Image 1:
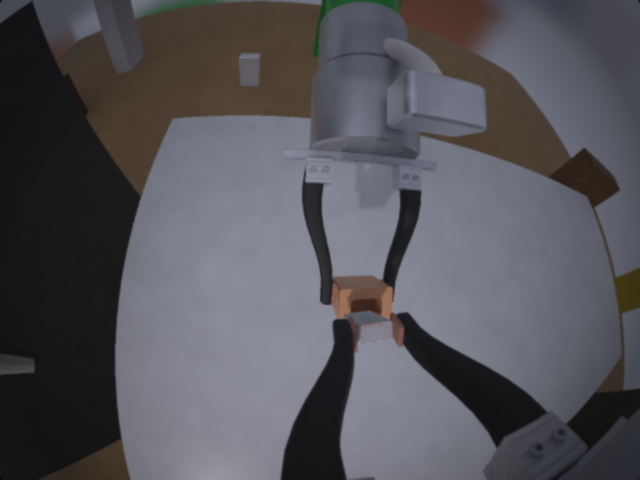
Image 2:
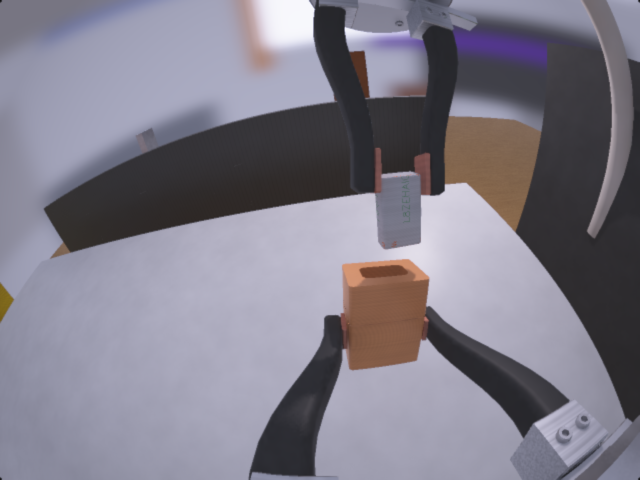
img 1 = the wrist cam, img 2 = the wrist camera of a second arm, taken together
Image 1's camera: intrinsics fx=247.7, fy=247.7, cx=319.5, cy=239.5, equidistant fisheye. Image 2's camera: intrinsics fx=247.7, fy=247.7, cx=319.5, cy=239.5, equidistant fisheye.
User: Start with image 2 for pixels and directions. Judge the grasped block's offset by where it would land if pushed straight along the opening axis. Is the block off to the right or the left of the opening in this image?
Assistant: The right
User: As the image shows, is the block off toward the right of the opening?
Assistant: Yes
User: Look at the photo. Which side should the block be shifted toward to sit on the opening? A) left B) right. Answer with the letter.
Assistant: A
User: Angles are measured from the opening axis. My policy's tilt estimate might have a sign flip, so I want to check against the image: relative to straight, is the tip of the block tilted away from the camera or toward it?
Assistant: The tip is tilted away from the camera.
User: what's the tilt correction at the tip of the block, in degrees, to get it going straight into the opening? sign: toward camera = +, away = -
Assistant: +9.3°
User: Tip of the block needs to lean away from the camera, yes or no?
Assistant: No
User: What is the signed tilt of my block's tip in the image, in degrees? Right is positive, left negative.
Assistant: 1.9°
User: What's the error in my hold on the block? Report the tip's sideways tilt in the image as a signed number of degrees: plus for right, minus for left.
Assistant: 1.9°
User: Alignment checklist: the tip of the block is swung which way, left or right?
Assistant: right
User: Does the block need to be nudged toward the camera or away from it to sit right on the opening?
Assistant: Toward it
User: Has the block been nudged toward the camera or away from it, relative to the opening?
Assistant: Away from it
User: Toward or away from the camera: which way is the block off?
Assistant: Away from the camera
